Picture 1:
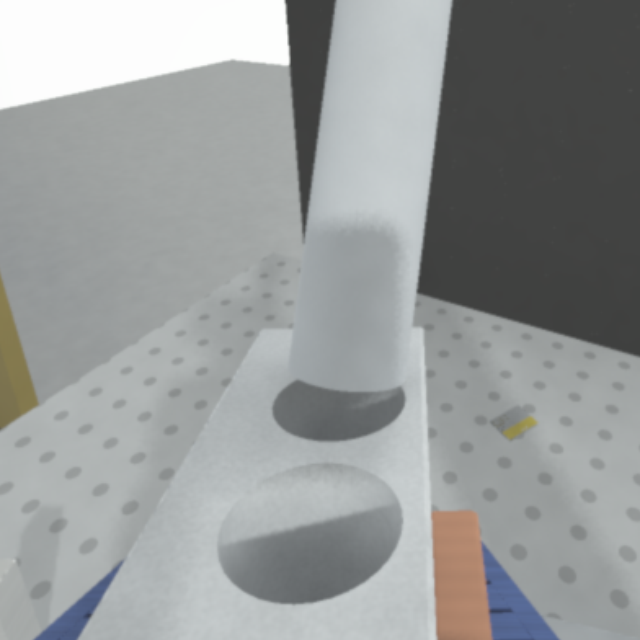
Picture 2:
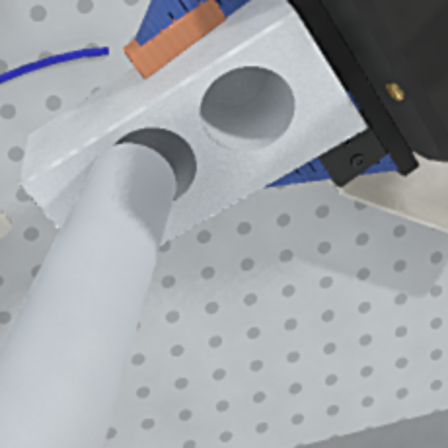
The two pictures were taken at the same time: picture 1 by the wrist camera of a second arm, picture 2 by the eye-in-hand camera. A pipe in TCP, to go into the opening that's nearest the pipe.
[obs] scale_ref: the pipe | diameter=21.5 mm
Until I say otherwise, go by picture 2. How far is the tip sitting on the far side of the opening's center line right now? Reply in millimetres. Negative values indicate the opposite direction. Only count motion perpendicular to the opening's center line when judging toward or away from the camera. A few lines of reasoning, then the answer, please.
Picture 2: tip at (133, 181), opening at (150, 168)
Picture 1: tip at (347, 371), opening at (339, 400)
Let g be the gap along the axis, d the offset away from picture 2's camera, and s the offset to the right in picture 2
s ≈ -4.7 mm
In picture 2 it looks 2.7 mm out along the axis: 0.51 g + 0.86 d + 0.02 s = 2.7
In picture 1 it looks 4.8 mm out along the axis: 0.86 g + 0.3 d - 0.41 s = 4.8
Solving: g = 2.8 mm, d = 1.6 mm
Answer: 1.6
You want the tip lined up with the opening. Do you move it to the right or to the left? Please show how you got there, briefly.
Tip at (133, 181), opening at (150, 168)
Gap along the axis ≈ 2.8 mm
Pushed straight in, it lands at (132, 175)
Its miss has a component of 18.6 px to the left
Scale that way ≈ 3.97 px/mm
Offset = 18.6 / 3.97 = 4.7 mm
Answer: right
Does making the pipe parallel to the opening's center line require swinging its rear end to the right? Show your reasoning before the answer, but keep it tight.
Tip at (133, 181)
50 mm back along its center line: (77, 322)
If it were straight, that would be at (146, 326)
The difference has a component of 68.1 px to the left
At about 5.44 px/mm, that's 68.1 / 5.44 = 12.5 mm
Its rear end leans asin(12.5 / 50) = 14° that way, so its tip points to the right
Answer: yes
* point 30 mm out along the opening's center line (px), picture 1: (333, 234)
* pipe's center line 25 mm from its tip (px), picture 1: (364, 234)
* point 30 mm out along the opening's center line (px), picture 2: (160, 240)
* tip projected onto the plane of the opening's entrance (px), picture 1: (347, 385)
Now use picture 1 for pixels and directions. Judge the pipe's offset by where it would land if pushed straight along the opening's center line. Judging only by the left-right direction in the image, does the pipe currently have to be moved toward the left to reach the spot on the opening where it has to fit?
Yes
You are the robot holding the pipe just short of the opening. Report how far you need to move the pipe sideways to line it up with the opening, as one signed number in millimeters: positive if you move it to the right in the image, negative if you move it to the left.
-1.5 mm
